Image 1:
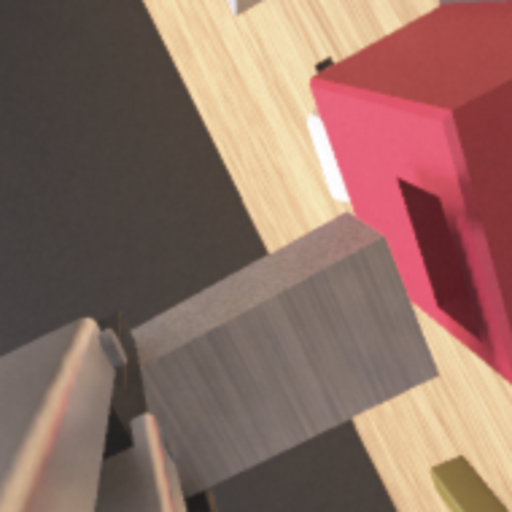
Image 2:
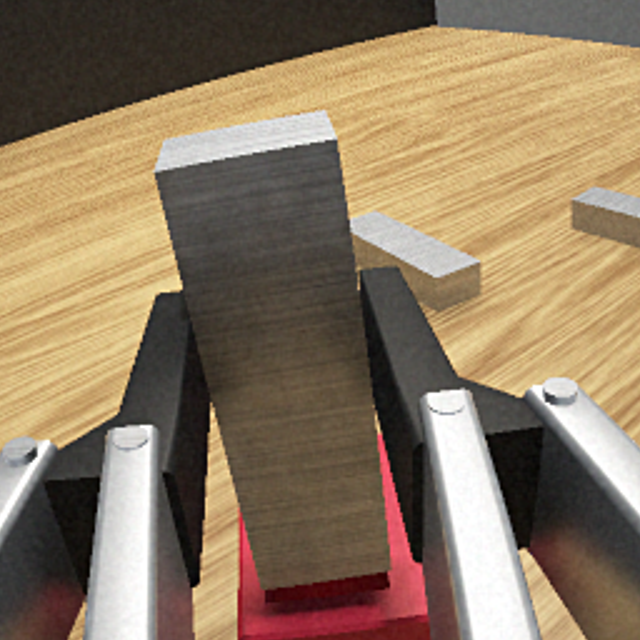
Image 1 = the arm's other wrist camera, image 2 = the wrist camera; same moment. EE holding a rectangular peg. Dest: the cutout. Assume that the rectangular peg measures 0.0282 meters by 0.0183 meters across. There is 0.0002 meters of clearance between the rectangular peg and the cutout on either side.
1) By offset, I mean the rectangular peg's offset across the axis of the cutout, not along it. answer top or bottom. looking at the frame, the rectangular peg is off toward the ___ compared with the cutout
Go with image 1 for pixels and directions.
bottom
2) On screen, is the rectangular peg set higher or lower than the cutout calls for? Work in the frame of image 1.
lower
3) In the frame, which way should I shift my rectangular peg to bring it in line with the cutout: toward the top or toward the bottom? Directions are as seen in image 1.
top
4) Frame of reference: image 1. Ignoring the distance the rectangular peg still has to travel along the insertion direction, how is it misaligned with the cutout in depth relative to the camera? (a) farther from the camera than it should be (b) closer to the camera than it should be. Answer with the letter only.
b
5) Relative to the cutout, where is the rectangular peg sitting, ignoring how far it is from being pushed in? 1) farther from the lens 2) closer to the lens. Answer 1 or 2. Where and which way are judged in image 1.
2
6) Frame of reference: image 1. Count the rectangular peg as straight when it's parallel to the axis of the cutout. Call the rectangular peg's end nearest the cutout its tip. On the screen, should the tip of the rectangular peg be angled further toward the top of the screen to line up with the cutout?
No
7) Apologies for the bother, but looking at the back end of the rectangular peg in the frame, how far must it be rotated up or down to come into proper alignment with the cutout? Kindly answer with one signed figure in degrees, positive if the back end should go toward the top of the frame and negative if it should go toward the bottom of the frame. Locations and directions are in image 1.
+2.4°
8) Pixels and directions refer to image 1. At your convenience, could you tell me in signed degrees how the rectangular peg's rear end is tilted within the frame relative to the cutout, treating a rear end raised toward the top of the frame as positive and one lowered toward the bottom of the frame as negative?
-2.4°
